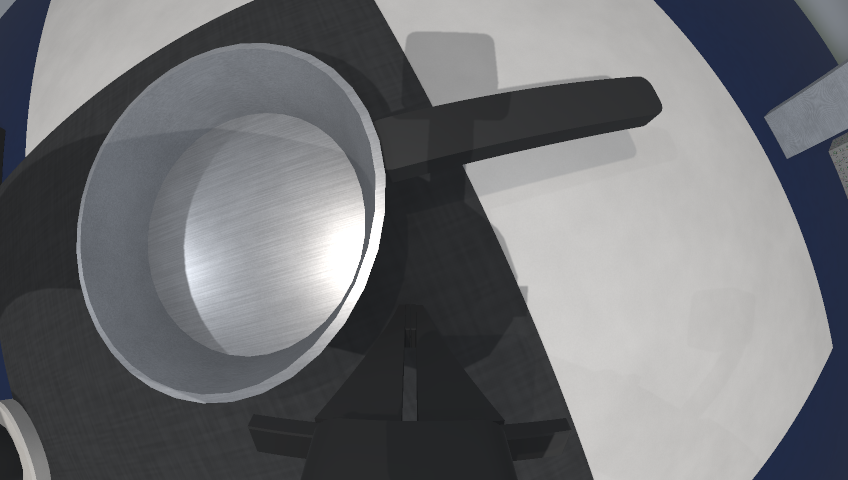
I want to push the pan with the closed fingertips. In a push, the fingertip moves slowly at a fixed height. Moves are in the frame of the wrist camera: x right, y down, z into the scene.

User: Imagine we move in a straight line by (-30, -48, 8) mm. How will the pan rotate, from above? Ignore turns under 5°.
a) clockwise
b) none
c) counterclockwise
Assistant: c

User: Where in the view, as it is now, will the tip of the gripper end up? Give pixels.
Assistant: (347, 208)

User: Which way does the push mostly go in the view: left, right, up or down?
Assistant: up

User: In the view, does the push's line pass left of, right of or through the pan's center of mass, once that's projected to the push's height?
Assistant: Right of it
